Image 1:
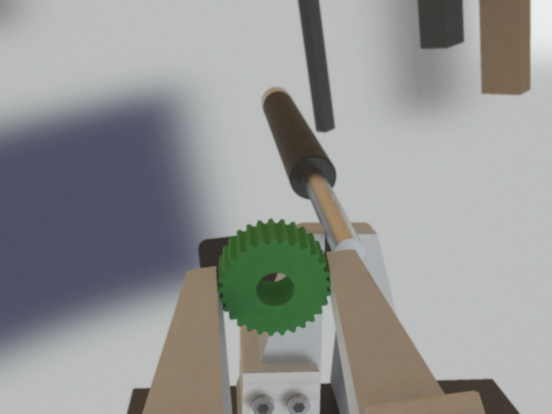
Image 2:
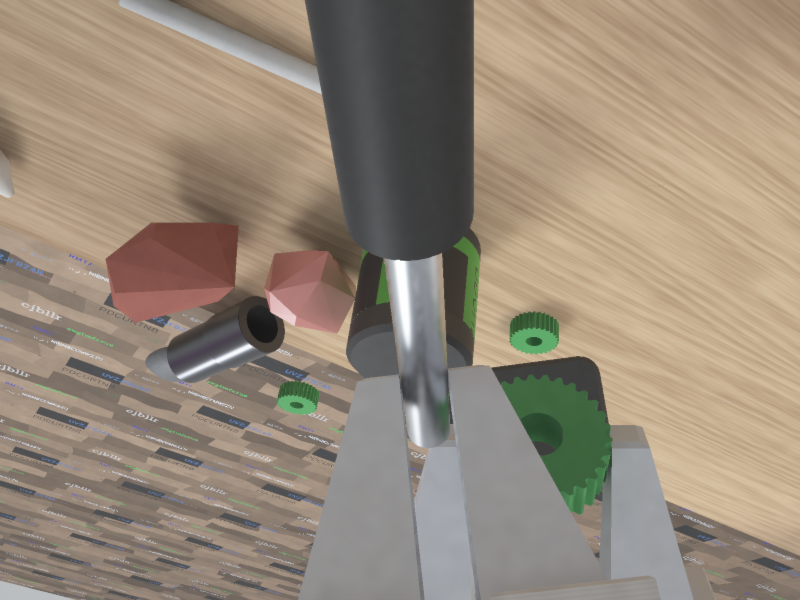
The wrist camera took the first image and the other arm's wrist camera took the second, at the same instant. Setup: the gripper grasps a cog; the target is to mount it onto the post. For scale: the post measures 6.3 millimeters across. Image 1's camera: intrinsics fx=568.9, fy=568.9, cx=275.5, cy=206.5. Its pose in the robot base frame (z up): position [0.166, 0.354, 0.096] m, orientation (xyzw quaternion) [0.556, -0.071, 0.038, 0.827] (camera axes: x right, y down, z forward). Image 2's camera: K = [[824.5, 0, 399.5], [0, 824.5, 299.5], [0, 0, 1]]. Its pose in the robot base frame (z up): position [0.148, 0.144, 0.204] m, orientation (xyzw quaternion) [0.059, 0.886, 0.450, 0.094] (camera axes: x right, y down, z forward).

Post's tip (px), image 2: (428, 428)
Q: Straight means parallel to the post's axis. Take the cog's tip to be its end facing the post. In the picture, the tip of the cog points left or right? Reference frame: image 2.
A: left
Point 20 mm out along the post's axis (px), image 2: (434, 486)
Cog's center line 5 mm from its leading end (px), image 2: (537, 450)
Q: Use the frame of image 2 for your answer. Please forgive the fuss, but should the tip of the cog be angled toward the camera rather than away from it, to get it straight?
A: Yes
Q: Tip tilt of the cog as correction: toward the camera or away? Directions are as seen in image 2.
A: As correction, the tip should be tilted 2° toward the camera.
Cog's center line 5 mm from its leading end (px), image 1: (274, 279)
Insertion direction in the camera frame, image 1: [-0.10, -0.38, 0.92]
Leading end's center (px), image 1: (272, 266)
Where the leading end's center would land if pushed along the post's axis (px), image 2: (539, 426)
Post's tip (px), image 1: (349, 252)
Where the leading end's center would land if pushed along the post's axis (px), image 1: (271, 260)
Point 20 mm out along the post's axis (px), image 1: (375, 305)
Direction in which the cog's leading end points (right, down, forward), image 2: [-0.10, -0.63, -0.77]
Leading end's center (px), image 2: (538, 433)
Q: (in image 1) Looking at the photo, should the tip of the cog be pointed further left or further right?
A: It should be pointed further left.
